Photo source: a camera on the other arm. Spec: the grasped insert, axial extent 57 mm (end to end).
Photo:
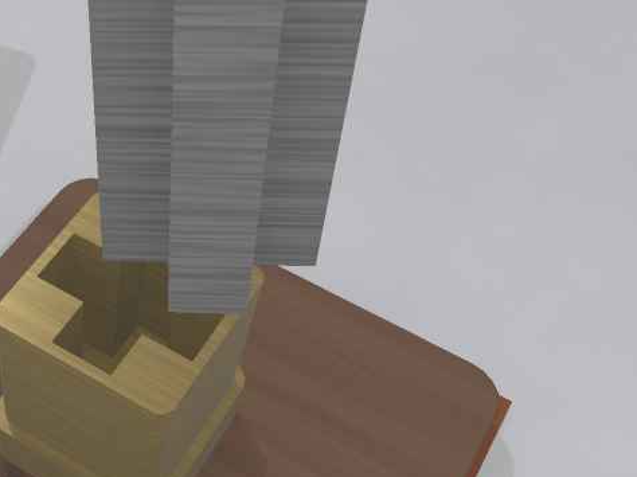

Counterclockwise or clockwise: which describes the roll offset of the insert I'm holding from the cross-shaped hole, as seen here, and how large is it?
Counterclockwise, 28°.
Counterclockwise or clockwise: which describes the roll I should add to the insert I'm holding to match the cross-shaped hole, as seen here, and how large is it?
Clockwise, 28°.
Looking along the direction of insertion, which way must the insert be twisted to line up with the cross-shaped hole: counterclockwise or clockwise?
clockwise
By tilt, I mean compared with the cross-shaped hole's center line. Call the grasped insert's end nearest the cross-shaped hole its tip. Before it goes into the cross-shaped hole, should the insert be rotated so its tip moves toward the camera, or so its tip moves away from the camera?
It should be rotated so its tip moves away from the camera.
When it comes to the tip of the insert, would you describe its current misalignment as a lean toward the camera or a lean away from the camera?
Toward
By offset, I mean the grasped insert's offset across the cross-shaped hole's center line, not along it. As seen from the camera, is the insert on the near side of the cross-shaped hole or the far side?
near
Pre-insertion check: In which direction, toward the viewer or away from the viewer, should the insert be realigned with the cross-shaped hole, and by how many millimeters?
Away from the viewer, 4 mm
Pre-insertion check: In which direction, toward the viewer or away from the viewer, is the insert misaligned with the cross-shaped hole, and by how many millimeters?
Toward the viewer, 4 mm
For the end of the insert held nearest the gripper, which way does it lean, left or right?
left
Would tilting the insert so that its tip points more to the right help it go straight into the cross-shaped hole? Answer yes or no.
no
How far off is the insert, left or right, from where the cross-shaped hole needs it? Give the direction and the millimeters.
9 mm right
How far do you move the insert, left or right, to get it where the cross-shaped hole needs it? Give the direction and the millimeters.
9 mm left
